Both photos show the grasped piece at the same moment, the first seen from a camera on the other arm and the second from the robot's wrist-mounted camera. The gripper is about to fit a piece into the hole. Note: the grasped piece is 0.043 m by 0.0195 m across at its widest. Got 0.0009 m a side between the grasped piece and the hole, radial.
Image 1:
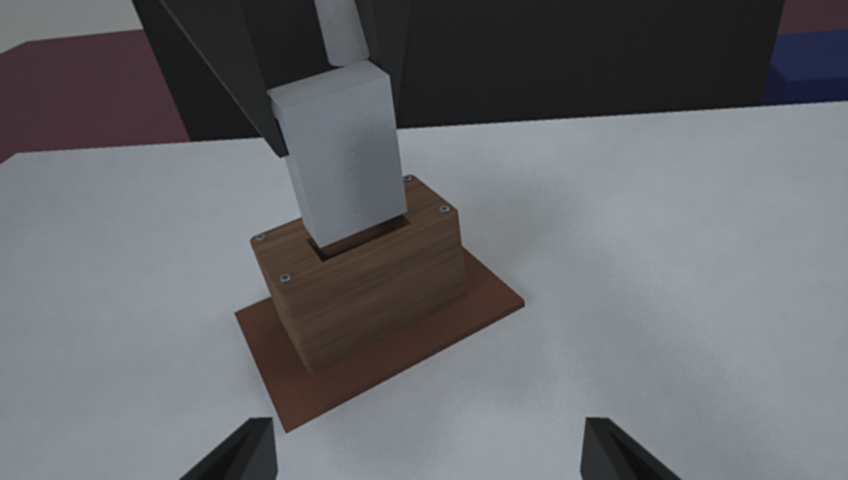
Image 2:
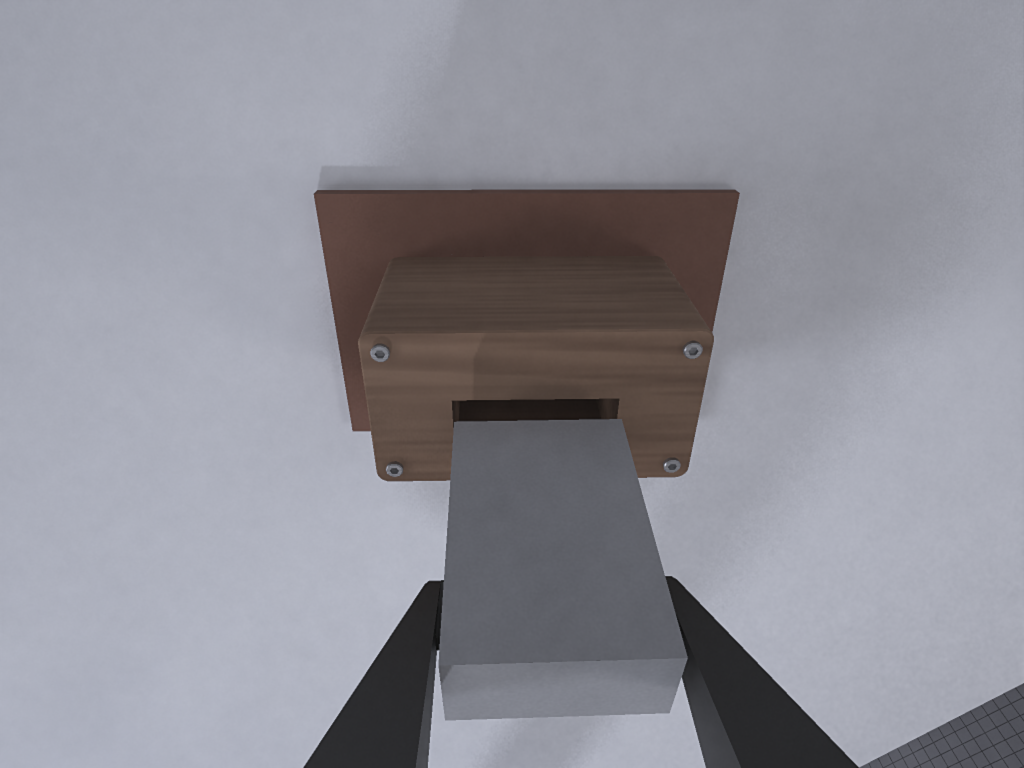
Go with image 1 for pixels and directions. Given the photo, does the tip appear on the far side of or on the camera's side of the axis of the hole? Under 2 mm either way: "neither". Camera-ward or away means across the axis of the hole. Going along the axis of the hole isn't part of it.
neither
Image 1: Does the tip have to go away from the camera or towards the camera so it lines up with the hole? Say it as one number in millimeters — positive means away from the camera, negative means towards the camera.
0.0
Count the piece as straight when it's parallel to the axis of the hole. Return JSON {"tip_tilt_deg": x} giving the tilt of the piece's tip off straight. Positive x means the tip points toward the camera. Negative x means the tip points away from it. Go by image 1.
{"tip_tilt_deg": -4}
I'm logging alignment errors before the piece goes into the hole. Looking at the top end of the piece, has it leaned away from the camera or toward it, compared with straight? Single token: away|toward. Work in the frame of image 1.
toward
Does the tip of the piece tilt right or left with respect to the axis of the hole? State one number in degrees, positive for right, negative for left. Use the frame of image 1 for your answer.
-2
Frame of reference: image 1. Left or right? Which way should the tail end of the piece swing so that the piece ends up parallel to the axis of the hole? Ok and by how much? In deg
2° left
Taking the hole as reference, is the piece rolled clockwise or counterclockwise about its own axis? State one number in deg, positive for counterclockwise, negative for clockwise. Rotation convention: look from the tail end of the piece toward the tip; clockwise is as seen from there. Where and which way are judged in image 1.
0
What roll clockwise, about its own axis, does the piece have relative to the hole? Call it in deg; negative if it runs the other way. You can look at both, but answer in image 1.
0
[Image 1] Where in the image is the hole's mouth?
(358, 231)
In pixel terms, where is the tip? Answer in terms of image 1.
(355, 218)
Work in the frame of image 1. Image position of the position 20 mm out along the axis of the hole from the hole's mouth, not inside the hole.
(349, 194)
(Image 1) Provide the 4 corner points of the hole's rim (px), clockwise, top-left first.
(305, 239), (391, 204), (411, 223), (322, 262)
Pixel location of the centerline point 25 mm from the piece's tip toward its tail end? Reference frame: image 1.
(346, 172)
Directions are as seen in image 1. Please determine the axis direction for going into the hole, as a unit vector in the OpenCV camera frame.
[0.13, 0.80, 0.59]
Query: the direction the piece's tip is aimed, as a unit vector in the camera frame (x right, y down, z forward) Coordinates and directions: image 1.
[0.09, 0.76, 0.65]
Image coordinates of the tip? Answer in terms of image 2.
(537, 448)
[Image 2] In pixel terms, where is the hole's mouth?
(534, 431)
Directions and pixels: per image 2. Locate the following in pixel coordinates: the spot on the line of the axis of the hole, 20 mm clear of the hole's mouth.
(539, 479)
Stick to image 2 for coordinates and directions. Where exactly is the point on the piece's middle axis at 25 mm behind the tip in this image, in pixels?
(544, 521)
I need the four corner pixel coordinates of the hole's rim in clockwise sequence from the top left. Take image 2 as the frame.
(451, 400), (619, 398), (612, 461), (455, 463)
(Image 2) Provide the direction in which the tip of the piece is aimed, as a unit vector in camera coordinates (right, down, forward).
[-0.04, -0.60, 0.80]
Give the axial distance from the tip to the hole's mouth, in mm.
7.5
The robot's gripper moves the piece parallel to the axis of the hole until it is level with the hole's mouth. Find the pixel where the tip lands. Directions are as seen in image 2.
(535, 432)
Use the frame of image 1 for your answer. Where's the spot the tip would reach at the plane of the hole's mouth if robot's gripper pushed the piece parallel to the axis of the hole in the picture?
(359, 231)
